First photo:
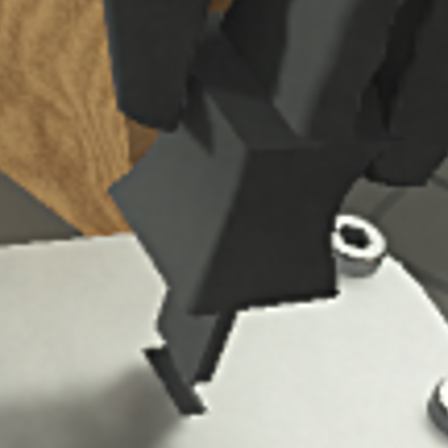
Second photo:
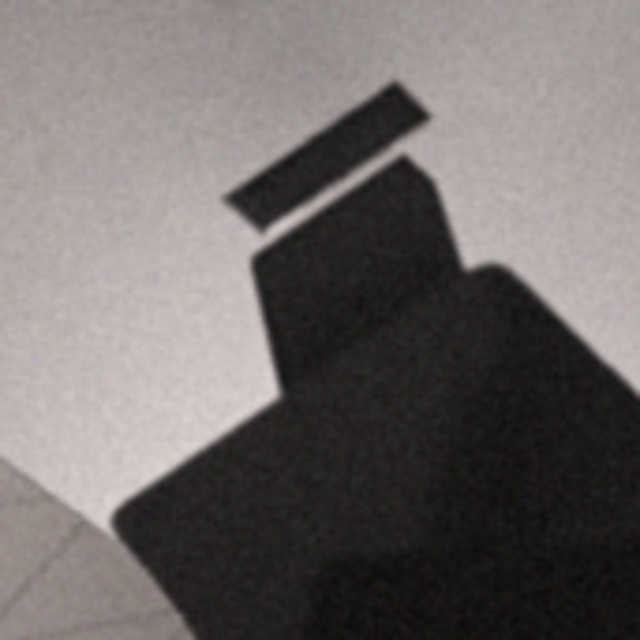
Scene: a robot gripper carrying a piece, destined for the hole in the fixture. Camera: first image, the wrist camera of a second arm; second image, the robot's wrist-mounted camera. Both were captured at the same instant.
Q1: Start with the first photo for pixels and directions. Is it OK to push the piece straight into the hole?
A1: Yes. It's lined up and straight, so slide it straight in.

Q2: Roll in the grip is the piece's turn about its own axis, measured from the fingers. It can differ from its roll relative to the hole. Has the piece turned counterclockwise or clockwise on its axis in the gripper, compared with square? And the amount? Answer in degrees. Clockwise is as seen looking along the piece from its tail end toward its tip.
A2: 26 deg counterclockwise
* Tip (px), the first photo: [181, 355]
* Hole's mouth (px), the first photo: [176, 380]
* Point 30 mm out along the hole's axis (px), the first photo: [295, 61]
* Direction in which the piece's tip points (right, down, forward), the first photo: [-0.32, 0.60, 0.74]
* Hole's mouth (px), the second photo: [329, 159]
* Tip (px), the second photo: [341, 216]
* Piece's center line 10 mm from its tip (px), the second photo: [406, 446]
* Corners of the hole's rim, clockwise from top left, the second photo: [224, 198], [396, 81], [434, 119], [264, 234]
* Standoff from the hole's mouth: 3 mm
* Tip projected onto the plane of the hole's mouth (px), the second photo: [326, 164]
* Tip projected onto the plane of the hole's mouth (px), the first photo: [173, 378]
